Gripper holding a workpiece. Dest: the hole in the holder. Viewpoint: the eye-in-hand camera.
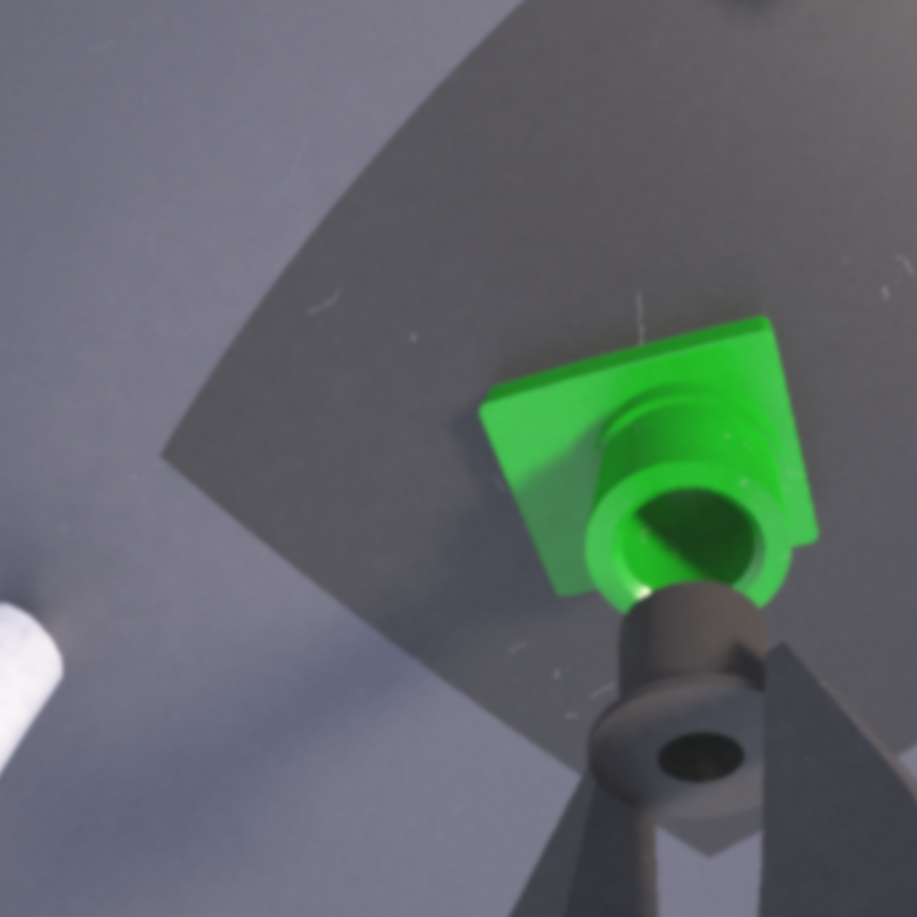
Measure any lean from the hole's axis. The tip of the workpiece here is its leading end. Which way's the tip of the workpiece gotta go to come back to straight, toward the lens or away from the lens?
Away
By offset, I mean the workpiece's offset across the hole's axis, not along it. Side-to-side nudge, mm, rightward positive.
-1 mm
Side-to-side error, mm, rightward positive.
1 mm
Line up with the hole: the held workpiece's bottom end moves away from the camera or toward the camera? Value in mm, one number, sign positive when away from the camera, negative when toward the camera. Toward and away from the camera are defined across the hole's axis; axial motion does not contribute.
-1
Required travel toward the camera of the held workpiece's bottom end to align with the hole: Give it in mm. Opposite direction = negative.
1
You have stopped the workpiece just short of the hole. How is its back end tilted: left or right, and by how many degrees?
Right, 2°
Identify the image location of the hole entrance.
x=688, y=552
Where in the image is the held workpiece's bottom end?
x=692, y=635
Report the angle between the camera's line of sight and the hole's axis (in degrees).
34°
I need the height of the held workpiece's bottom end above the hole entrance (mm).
25 mm
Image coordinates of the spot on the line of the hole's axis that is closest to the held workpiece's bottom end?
x=688, y=631
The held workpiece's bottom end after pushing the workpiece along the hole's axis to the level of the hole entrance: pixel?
x=692, y=556
